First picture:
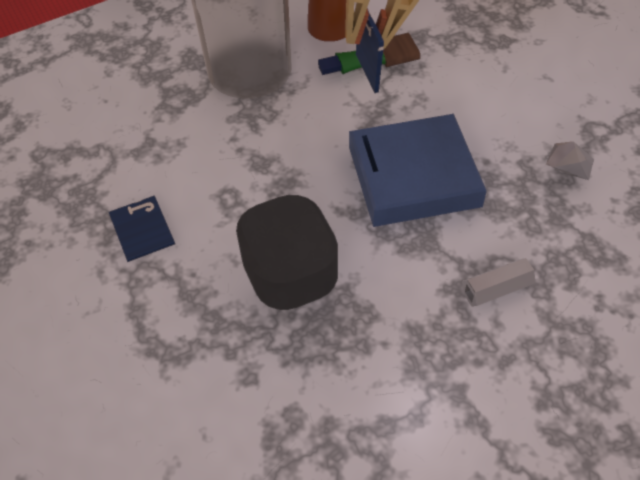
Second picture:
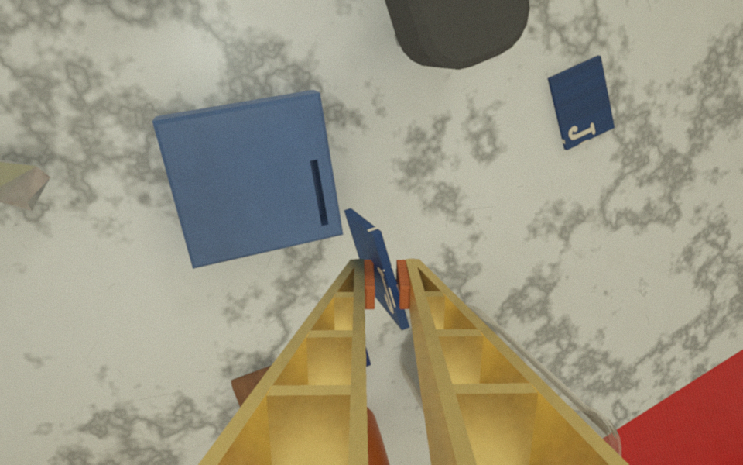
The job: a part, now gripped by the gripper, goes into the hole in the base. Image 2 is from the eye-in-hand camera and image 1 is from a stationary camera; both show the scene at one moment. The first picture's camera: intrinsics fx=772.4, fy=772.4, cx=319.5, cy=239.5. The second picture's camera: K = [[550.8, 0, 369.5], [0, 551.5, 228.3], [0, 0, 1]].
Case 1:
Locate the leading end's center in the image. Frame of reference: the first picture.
(367, 73)
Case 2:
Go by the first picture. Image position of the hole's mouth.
(369, 153)
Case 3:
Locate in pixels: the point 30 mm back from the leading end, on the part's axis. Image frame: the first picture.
(371, 24)
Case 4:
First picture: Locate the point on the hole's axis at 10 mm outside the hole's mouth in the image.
(370, 139)
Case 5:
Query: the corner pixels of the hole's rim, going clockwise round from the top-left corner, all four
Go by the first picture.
(361, 135), (366, 134), (378, 171), (373, 172)
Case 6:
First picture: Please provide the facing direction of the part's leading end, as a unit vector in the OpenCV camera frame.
[0.00, 0.48, 0.88]
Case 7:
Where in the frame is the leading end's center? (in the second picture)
(359, 249)
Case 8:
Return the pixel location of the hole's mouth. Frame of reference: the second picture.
(319, 193)
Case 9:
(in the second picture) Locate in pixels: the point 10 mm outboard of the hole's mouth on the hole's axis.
(324, 200)
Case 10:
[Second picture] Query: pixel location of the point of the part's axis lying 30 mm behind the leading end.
(389, 279)
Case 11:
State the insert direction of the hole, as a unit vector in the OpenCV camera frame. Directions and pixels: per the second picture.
[-0.26, -0.31, 0.91]
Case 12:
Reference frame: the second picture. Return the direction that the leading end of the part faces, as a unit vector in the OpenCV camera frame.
[-0.24, -0.20, 0.95]
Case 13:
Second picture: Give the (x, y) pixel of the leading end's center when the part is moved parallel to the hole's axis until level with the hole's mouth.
(325, 202)
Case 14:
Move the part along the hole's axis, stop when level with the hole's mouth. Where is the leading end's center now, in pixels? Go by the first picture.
(364, 148)
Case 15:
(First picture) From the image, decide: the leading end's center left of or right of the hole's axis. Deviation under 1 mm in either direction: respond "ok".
Left
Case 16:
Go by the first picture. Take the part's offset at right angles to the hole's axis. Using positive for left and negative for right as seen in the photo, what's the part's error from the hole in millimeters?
+2.6 mm
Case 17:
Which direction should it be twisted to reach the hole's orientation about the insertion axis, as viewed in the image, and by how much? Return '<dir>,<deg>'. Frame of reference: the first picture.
clockwise,7
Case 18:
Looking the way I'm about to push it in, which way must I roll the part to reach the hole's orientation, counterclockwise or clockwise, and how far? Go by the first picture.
Clockwise, 7°.
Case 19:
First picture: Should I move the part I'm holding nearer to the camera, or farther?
I should move it nearer.
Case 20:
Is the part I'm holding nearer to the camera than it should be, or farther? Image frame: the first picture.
It's farther than it should be.
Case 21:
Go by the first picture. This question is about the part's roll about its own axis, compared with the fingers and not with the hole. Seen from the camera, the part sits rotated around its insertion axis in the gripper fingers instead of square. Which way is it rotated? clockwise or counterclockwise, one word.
counterclockwise
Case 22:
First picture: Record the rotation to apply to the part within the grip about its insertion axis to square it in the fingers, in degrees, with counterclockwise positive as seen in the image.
-17°
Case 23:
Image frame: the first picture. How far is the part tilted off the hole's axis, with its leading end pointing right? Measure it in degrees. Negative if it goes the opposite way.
-2
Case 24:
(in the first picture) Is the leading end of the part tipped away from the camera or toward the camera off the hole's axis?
Away
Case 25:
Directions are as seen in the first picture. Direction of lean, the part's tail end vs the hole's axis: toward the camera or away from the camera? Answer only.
Toward
